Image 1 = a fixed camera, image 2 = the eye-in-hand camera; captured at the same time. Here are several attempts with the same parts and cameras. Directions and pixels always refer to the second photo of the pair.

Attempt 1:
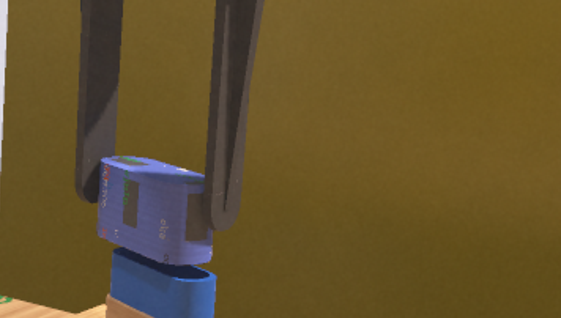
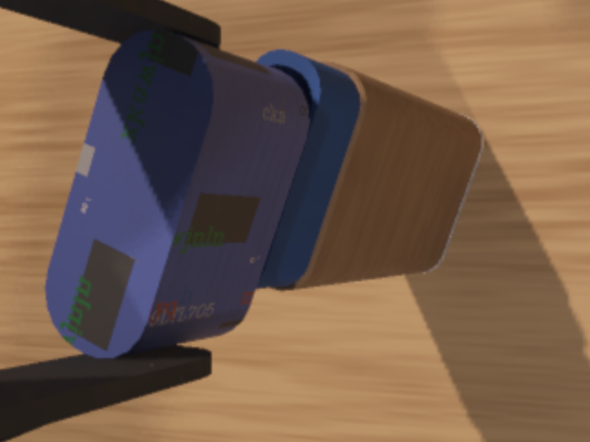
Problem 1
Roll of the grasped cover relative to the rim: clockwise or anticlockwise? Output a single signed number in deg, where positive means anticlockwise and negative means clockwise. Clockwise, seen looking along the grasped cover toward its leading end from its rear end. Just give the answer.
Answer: -1
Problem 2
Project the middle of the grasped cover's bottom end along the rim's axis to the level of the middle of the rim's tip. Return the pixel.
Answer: (247, 204)
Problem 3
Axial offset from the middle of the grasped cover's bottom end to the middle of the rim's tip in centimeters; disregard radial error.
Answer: 0.51 cm

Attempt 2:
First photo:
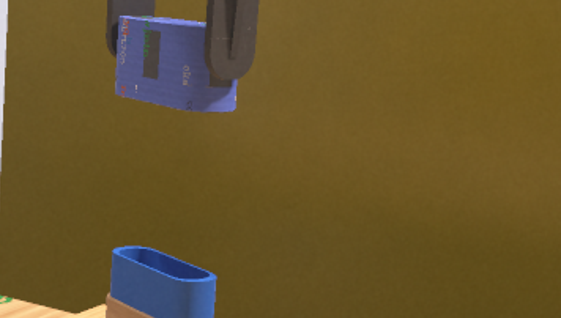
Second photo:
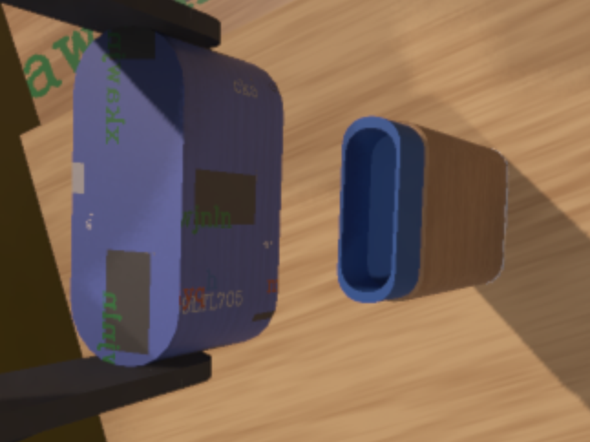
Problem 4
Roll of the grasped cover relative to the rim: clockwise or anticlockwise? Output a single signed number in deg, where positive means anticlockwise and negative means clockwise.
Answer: 0
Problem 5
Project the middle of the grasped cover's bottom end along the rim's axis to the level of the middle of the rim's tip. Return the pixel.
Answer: (368, 210)
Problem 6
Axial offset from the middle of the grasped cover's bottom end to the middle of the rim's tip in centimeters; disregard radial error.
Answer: 6.29 cm

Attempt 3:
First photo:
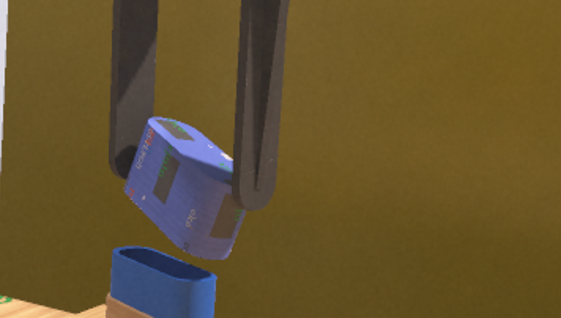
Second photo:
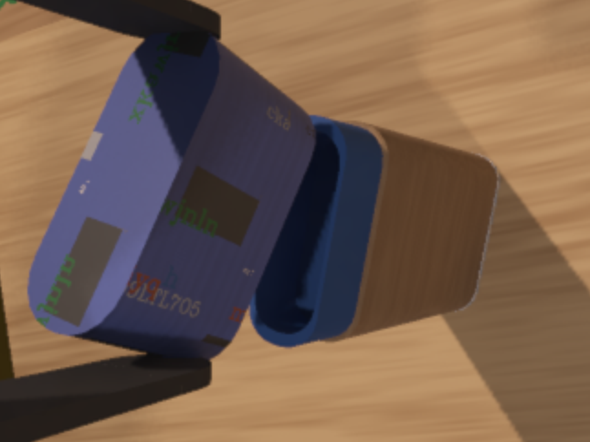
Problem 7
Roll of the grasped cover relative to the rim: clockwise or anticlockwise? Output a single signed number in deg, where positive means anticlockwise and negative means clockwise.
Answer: -3
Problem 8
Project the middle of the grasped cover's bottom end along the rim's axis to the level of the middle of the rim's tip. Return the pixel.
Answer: (279, 228)
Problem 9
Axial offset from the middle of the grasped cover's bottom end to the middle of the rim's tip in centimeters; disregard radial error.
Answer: 1.64 cm

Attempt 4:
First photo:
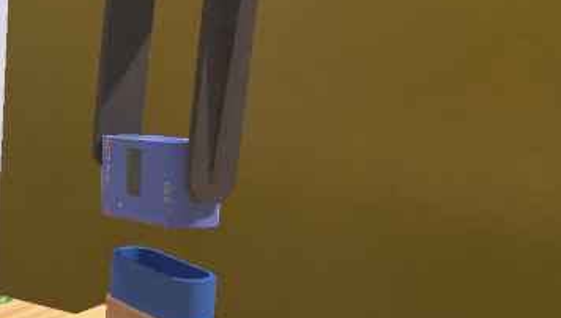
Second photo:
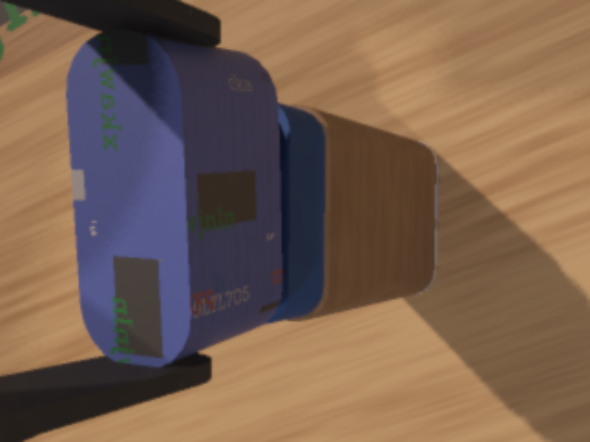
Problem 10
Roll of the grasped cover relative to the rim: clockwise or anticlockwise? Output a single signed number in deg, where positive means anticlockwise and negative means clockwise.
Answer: -2
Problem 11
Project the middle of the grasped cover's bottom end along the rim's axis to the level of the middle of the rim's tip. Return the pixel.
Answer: (277, 197)
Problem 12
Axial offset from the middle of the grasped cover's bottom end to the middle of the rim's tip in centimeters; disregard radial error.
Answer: 1.88 cm

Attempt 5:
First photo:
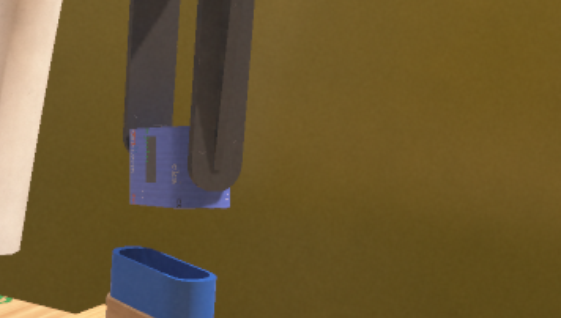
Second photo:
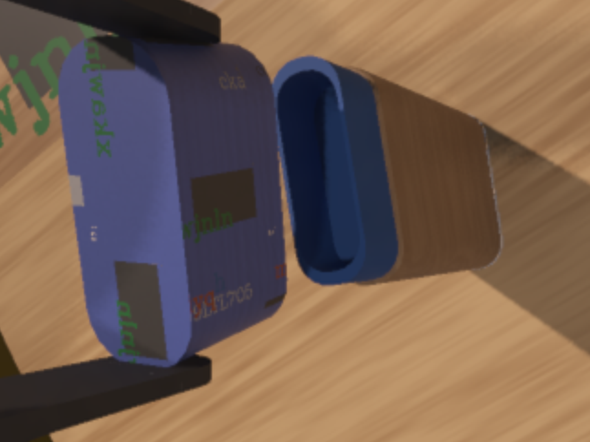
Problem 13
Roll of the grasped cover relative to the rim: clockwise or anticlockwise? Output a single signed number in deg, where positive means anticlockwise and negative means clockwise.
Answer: -13
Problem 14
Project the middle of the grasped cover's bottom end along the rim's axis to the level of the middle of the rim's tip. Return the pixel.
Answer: (289, 192)
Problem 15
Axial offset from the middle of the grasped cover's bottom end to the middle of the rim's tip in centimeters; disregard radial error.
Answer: 2.12 cm

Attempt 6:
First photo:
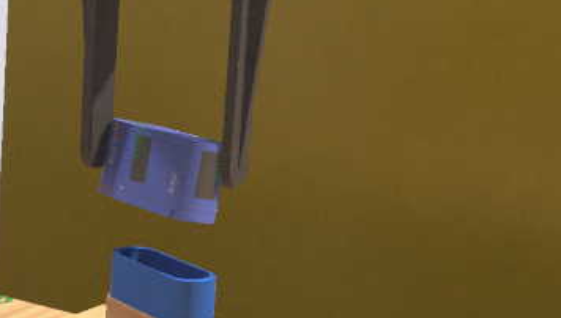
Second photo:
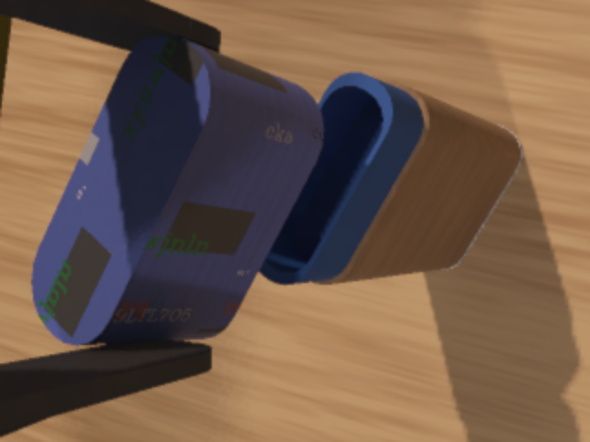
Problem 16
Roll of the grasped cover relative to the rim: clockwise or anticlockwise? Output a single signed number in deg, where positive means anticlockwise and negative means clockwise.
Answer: 1
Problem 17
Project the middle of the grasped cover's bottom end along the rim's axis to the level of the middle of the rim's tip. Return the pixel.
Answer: (290, 213)
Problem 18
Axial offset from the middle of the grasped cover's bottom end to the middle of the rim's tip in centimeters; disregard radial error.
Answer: 1.98 cm
